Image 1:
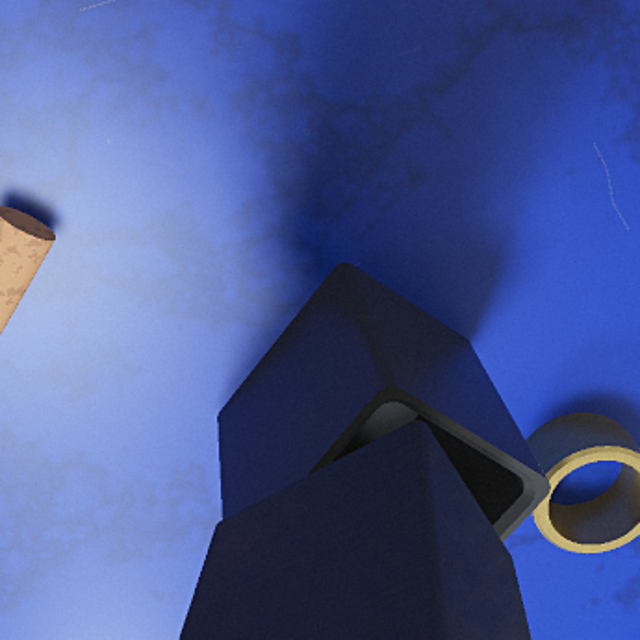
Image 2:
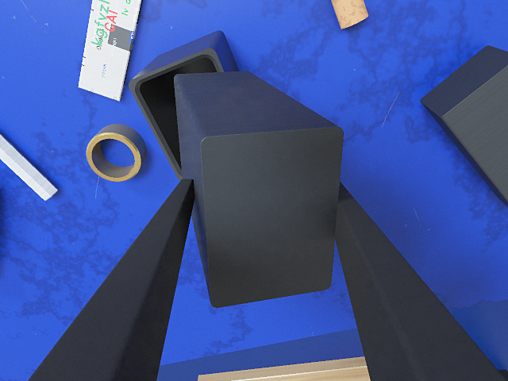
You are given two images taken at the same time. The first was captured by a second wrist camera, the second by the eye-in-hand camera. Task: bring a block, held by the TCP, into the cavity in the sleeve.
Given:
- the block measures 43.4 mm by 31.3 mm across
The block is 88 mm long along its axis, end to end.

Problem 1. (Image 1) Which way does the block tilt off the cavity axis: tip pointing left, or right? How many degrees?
right, 9°
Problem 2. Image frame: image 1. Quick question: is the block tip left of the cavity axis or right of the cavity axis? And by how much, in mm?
left, 5.0 mm
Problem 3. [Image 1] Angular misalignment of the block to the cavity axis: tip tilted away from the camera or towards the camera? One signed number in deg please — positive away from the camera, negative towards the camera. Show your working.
Tip at (360, 544)
20 mm back along its center line: (357, 613)
If it were straight, that would be at (382, 631)
The difference has a component of 19.8 px towards the camera
At about 5.0 px/mm, that's 19.8 / 5.0 = 4.0 mm
Its tail end leans asin(4.0 / 20) = 12° that way, so its tip points away from the camera
Answer: 12
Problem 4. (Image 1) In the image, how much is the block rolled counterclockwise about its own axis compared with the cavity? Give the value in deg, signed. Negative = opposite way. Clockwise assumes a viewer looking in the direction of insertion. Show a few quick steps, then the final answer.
Across its tip, its midline runs from (258, 595) to (469, 490)
Matched to the cavity, that would run from (288, 626) to (438, 457)
So it's rolled about 21° clockwise
Answer: -21
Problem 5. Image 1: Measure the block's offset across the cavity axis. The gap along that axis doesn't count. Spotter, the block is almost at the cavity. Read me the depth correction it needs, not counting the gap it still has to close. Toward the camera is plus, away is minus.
-8.9 mm
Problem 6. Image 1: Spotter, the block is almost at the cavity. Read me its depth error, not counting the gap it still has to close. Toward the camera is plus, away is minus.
+8.9 mm
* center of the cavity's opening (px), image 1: (385, 532)
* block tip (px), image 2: (215, 125)
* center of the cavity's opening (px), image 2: (195, 120)
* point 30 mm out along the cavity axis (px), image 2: (185, 146)
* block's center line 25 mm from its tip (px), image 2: (225, 142)
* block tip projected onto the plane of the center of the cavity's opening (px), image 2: (217, 116)
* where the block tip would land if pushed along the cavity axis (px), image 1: (350, 501)
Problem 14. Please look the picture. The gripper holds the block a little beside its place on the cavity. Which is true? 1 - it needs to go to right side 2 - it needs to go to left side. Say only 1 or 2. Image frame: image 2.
2
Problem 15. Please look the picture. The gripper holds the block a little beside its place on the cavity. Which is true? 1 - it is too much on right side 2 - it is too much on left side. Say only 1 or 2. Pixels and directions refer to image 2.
1
